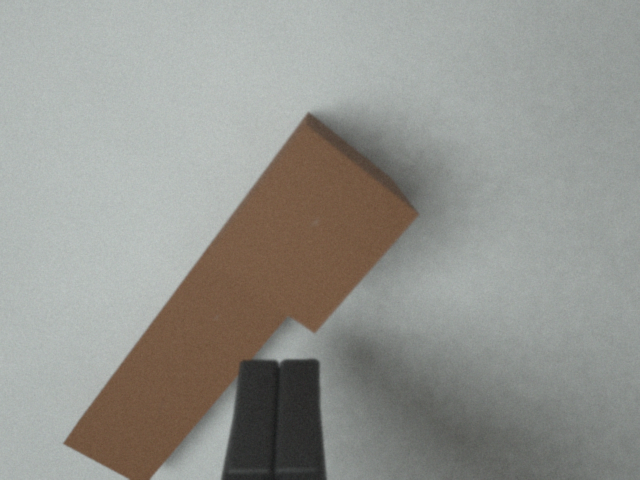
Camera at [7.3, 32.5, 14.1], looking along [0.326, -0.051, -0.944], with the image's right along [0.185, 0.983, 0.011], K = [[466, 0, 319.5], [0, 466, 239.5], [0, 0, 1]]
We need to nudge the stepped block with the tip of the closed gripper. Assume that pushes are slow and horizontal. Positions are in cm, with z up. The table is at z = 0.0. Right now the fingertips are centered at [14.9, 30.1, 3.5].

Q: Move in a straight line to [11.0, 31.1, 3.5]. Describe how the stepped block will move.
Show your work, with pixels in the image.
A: The push goes from [282, 383] to [285, 247].
In the image, it goes mostly up.
The center of mass is at [250, 283]. Projected to the push's height, it's at [240, 317].
The push's line passes right of the center of mass.
Pushing up, right of the center of mass, turns it counterclockwise.
Answer: It slides, and turns counterclockwise by about 20° (seen from above).
